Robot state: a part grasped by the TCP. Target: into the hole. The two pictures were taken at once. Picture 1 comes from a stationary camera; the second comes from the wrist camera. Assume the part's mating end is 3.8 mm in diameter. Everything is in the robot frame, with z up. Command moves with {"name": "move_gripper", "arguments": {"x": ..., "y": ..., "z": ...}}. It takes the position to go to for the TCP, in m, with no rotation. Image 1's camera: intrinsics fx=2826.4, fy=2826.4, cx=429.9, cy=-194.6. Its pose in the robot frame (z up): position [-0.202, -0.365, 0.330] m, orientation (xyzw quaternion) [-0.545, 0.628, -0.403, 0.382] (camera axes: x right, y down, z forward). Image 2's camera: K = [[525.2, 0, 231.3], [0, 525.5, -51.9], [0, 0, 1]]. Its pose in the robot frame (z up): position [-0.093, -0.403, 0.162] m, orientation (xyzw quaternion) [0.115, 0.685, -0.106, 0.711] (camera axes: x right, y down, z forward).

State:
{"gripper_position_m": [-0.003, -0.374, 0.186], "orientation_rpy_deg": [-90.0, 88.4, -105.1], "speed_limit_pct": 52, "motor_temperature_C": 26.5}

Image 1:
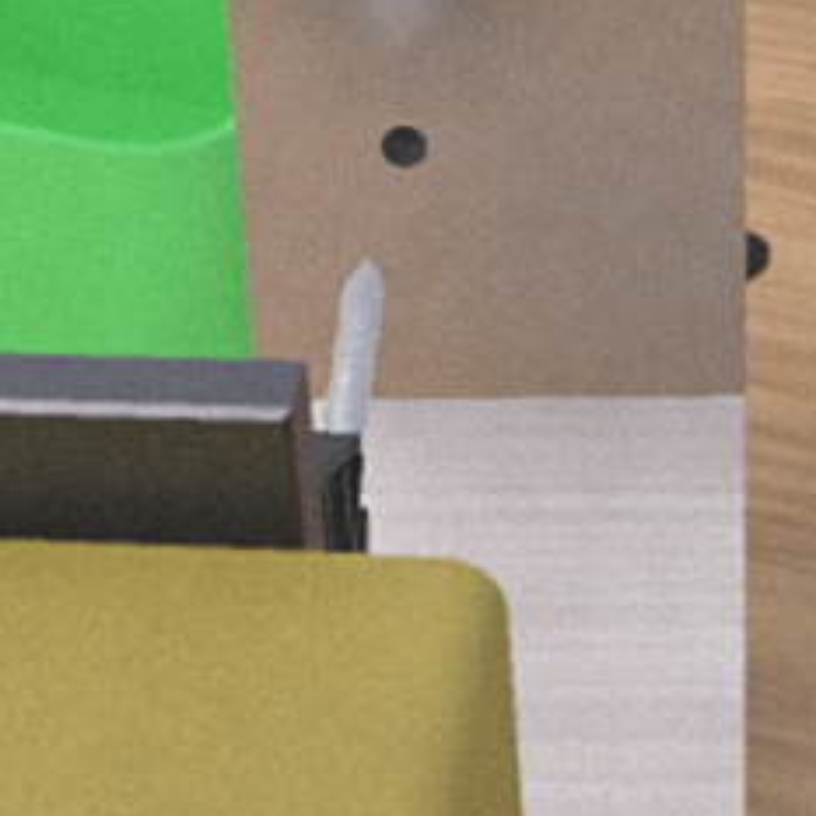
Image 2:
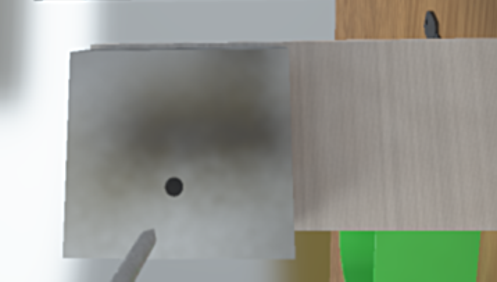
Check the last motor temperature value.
26.5 C
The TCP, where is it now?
[-0.003, -0.374, 0.186]
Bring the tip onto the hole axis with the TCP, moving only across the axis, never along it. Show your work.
Now at [-0.003, -0.374, 0.186]
Move by [0.000, -0.002, -0.001]
x: -0.003 + 0.000 = -0.003
y: -0.374 - 0.002 = -0.376
z: 0.186 - 0.001 = 0.185
=> {"name": "move_gripper", "arguments": {"x": -0.003, "y": -0.376, "z": 0.185}}
